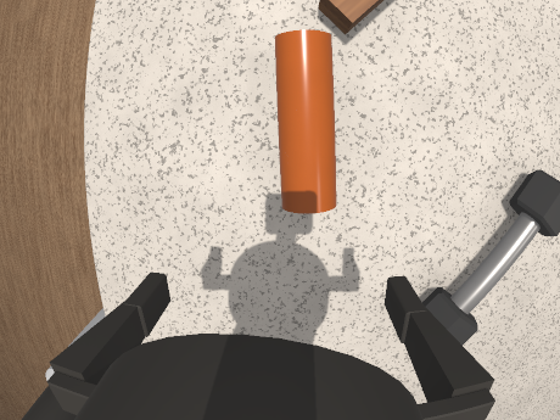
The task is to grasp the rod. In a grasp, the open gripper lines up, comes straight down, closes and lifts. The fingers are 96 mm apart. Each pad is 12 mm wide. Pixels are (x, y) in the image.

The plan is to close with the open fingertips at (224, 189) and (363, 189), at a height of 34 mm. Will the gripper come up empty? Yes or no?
Yes
